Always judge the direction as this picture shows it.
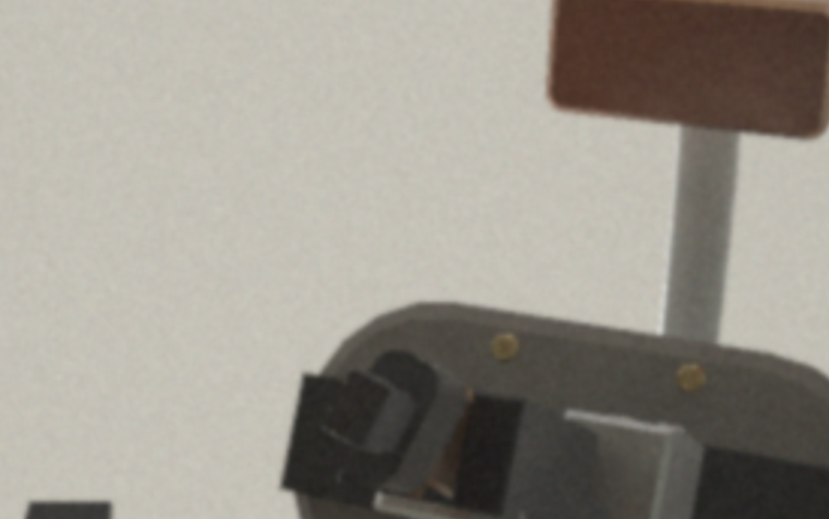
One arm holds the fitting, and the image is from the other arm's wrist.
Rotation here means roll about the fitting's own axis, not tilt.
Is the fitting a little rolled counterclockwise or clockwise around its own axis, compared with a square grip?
Clockwise
